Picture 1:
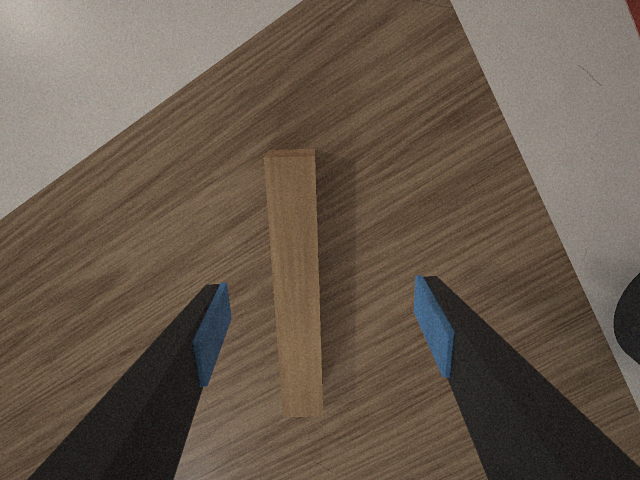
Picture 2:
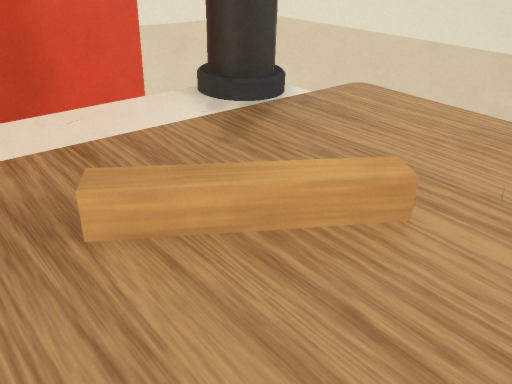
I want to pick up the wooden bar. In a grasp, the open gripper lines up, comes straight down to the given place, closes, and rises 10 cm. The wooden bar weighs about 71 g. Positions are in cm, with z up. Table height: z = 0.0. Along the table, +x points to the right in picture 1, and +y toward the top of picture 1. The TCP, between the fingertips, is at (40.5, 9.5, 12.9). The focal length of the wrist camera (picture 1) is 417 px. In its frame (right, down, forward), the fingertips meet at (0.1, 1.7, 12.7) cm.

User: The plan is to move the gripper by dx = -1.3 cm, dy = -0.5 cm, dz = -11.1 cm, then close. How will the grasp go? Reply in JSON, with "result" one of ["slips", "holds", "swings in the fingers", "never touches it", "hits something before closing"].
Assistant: {"result": "holds"}

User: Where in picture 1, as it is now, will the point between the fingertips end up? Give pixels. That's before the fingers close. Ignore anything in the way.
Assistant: (294, 210)

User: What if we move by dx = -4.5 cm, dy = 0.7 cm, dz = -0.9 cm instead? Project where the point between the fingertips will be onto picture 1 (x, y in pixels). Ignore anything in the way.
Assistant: (179, 264)

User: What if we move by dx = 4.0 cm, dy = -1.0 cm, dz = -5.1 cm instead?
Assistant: (412, 260)

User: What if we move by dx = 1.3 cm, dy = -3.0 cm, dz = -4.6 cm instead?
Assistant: (350, 308)

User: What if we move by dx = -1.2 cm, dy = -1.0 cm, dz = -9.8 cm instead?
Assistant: (297, 226)
